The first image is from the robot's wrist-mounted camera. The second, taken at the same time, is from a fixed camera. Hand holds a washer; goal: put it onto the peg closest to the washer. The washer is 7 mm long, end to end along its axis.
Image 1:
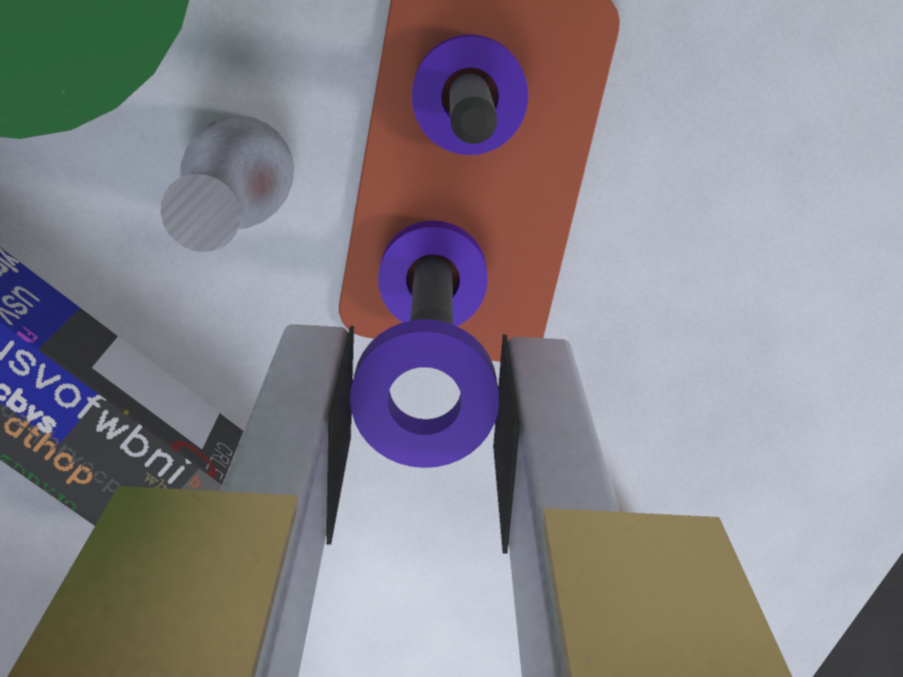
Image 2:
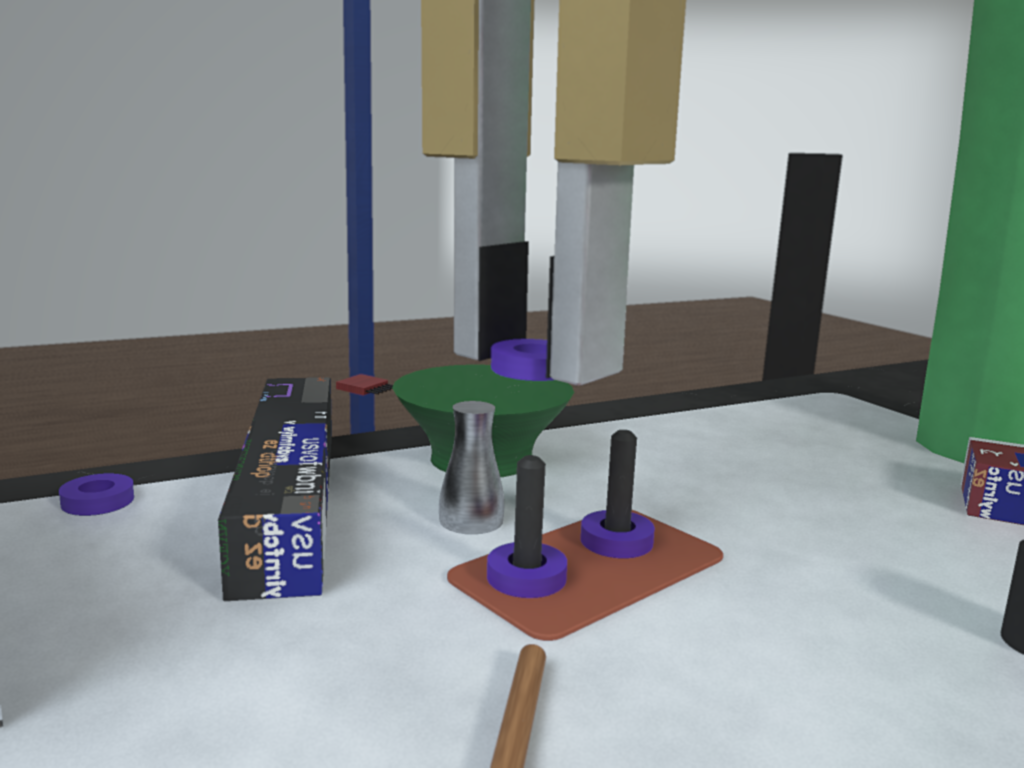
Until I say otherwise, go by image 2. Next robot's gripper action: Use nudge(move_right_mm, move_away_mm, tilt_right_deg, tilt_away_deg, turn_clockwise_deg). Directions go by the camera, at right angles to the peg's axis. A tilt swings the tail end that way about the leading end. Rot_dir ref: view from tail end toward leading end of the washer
nudge(0.5, -0.4, 0, 0, 0)
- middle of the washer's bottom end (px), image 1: [425, 386]
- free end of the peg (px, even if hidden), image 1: [431, 331]
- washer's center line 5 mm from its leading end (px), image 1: [424, 397]
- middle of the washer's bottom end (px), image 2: [533, 369]
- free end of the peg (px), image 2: [531, 457]
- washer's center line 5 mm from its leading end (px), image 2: [534, 354]
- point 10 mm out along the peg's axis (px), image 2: [532, 428]
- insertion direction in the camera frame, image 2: [-0.03, 0.96, 0.26]
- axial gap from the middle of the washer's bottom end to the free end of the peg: 29.0 mm
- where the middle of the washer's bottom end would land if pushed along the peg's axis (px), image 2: [529, 457]
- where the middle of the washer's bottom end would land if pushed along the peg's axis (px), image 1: [427, 331]
